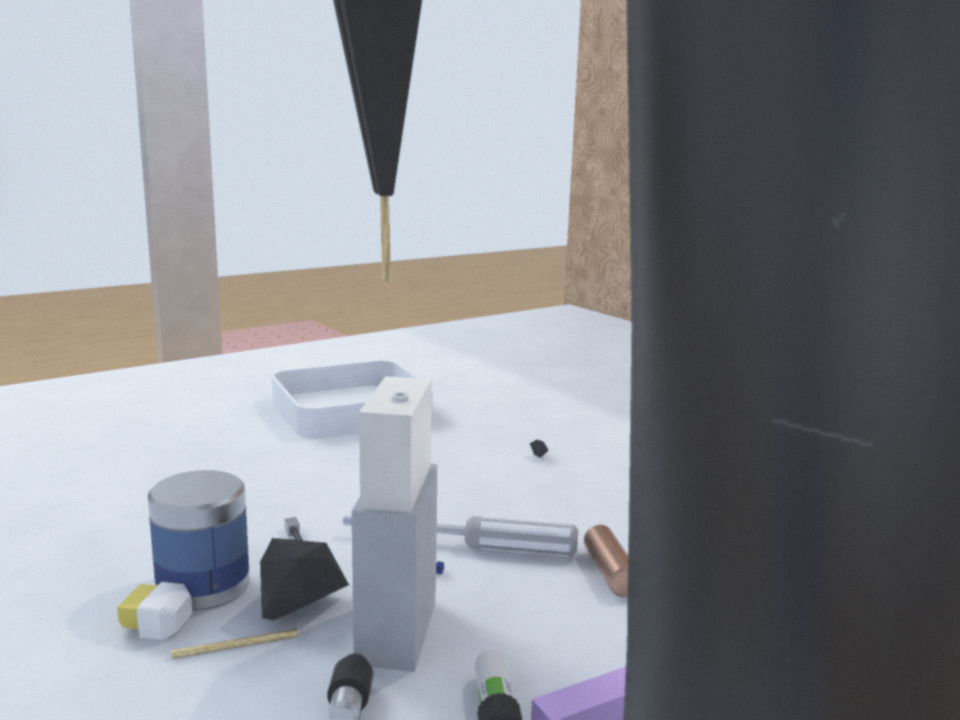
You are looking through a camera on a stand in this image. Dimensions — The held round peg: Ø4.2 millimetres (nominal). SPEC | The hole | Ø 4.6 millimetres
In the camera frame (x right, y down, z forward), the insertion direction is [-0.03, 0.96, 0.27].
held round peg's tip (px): (386, 281)
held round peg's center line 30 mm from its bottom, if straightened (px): (386, 216)

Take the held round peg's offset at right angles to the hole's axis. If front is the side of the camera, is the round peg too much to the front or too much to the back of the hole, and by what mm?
Too much to the back, 4.8 mm.

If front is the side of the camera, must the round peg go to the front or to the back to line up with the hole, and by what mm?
To the front, 4.8 mm.
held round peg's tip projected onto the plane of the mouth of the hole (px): (386, 391)
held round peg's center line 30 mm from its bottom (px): (384, 216)
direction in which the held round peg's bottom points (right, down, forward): [0.00, 0.97, 0.22]
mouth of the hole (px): (400, 394)
